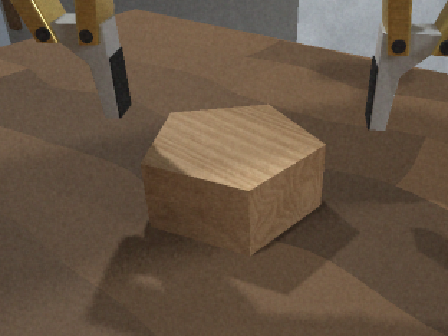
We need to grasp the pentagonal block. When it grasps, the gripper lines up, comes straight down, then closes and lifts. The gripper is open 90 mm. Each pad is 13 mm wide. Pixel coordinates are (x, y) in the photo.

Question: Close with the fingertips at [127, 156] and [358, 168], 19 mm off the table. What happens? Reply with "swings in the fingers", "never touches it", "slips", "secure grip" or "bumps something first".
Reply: secure grip
